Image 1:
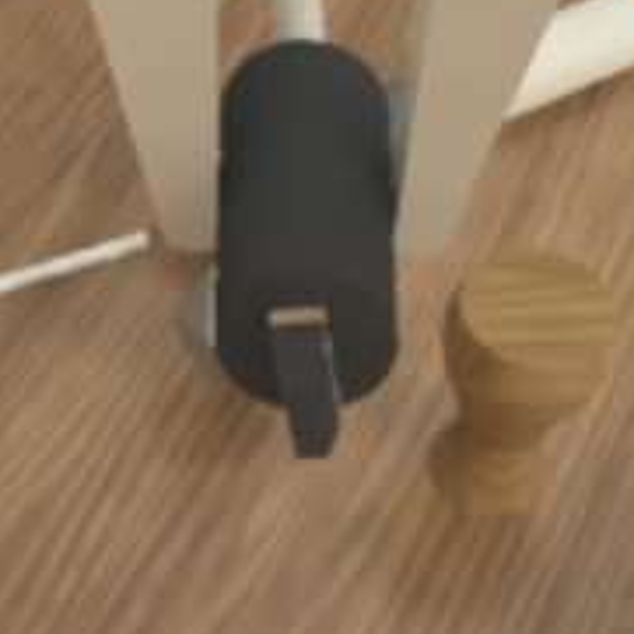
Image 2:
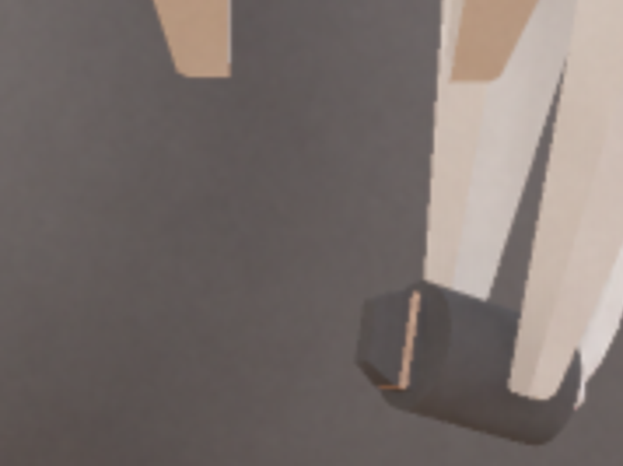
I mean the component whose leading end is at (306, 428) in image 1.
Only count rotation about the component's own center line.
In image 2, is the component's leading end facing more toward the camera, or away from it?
Toward
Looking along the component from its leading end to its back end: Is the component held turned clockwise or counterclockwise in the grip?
Counterclockwise
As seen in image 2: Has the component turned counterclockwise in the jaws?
Yes
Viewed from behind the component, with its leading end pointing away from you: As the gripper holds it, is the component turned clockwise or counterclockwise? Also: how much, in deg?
Clockwise, 9.7 degrees
